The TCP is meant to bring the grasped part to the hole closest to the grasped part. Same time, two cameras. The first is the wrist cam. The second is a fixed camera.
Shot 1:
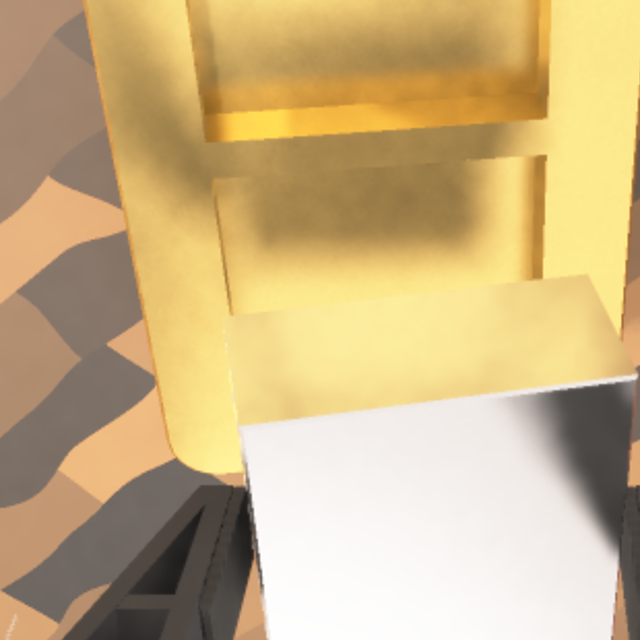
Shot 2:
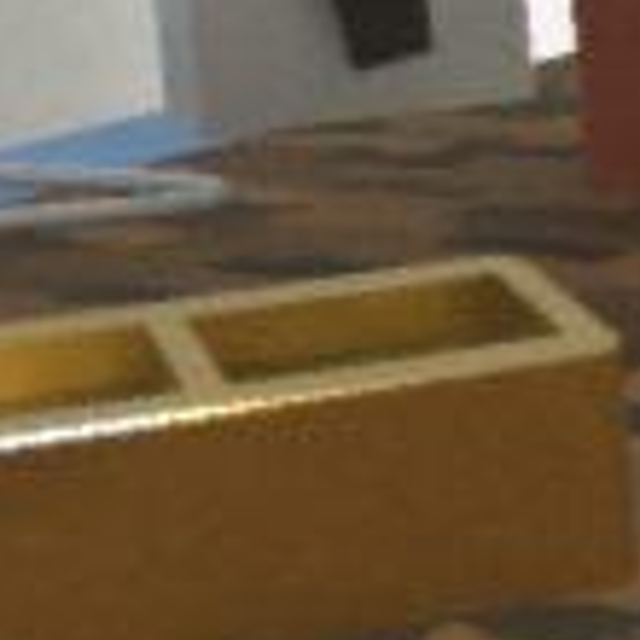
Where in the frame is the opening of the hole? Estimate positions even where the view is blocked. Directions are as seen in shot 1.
[388, 307]
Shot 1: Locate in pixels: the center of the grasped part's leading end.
[413, 437]
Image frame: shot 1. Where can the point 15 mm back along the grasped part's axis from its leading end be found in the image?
[437, 519]
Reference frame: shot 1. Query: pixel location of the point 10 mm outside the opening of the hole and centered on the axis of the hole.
[396, 350]
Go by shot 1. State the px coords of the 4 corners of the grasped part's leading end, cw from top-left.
[221, 314], [587, 272], [570, 536], [258, 583]
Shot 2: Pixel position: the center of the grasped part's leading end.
[346, 106]
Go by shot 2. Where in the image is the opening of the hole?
[369, 325]
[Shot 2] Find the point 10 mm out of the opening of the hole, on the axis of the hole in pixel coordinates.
[362, 249]
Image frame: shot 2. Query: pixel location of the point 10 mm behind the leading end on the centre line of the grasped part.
[338, 29]
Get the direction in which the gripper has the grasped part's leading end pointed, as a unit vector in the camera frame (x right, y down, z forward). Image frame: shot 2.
[0.10, 1.00, 0.01]
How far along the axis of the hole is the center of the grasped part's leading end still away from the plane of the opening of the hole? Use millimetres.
28.6 mm
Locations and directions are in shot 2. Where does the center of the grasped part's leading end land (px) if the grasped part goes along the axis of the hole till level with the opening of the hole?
[365, 326]
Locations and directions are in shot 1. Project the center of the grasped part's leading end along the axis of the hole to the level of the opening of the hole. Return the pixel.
[388, 304]
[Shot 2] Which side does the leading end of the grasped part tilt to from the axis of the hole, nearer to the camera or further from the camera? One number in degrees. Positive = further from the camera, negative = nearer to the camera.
-4
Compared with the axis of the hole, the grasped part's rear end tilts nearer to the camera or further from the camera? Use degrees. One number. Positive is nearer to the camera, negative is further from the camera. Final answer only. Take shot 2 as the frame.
-4
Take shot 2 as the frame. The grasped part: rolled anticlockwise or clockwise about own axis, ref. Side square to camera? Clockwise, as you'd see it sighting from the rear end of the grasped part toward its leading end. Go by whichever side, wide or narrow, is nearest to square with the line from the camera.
anticlockwise
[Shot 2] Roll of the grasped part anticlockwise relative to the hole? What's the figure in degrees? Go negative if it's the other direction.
0
